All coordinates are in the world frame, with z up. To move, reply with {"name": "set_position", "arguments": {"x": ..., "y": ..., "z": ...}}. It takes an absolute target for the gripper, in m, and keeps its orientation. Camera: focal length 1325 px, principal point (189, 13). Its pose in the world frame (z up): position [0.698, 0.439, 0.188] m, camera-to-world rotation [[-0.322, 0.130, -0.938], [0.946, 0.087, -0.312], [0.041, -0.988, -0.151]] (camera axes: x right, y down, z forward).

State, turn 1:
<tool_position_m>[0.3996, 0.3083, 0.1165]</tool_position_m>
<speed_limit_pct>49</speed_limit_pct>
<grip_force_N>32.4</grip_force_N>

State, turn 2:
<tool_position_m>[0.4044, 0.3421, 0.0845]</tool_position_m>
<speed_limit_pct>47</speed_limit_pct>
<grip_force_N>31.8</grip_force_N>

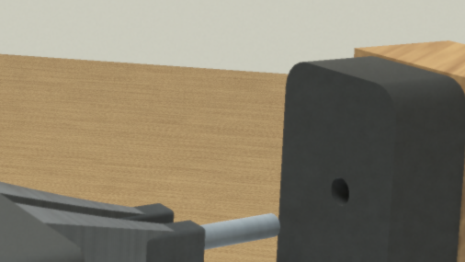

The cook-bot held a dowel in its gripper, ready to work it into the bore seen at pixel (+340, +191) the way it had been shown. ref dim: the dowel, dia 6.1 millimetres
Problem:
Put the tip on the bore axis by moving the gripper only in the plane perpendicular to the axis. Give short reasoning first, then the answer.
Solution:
Now at [0.4044, 0.3421, 0.0845]
Move by [0.0130, 0.0164, 0.0140]
x: 0.4044 + 0.0130 = 0.4174
y: 0.3421 + 0.0164 = 0.3585
z: 0.0845 + 0.0140 = 0.0985
Answer: {"name": "set_position", "arguments": {"x": 0.4174, "y": 0.3585, "z": 0.0985}}

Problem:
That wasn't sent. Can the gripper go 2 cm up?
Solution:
{"name": "set_position", "arguments": {"x": 0.4044, "y": 0.3421, "z": 0.1045}}

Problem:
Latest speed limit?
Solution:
47%
